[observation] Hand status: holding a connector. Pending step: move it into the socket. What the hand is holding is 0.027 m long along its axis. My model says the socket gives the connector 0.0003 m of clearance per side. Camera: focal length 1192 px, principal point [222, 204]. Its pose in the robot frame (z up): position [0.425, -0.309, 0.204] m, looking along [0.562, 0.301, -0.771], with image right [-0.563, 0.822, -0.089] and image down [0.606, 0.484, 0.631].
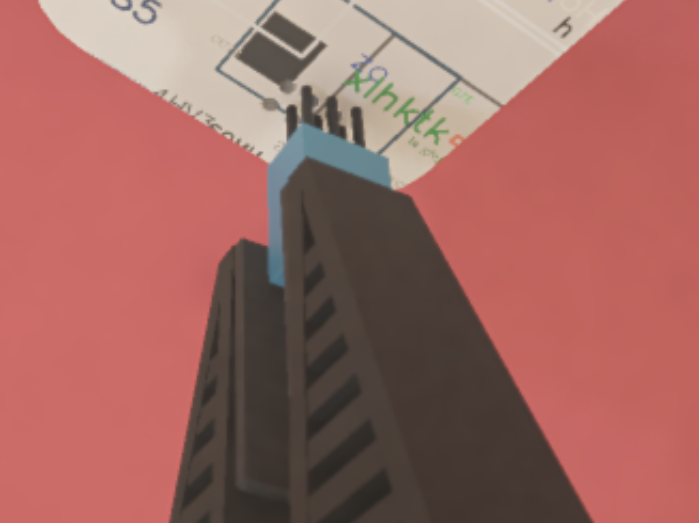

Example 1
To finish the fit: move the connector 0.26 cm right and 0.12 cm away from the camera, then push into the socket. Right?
Not yet. That move goes the wrong way. Swing the connector's rear end 7 degrees left and 3 degrees towards the camera, pivoting on its tip. Roll it 6 degrees clockwise, as seen from its rear end. Shift the connector 0.26 cm left and 0.12 cm away from the camera. Then guide it straight in.
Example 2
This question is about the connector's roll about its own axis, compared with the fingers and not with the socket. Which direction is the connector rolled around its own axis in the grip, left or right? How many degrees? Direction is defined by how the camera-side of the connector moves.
0 degrees
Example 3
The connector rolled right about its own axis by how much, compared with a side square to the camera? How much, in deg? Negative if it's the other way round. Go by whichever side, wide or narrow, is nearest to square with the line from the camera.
+34
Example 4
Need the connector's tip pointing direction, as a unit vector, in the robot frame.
[-0.05, -0.13, -0.99]
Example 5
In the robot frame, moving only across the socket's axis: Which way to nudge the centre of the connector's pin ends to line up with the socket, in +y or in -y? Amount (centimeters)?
-y, 0.16 cm
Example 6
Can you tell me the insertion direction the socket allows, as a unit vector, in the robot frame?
[-0.07, 0.00, -1.00]
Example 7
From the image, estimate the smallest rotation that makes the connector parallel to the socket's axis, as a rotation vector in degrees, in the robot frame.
[7, 1, -1]
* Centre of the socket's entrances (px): [301, 111]
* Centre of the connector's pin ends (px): [323, 109]
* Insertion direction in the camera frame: [0.13, -0.67, 0.73]
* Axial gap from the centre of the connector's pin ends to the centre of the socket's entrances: 0.07 cm
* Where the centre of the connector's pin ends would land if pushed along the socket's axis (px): [324, 105]
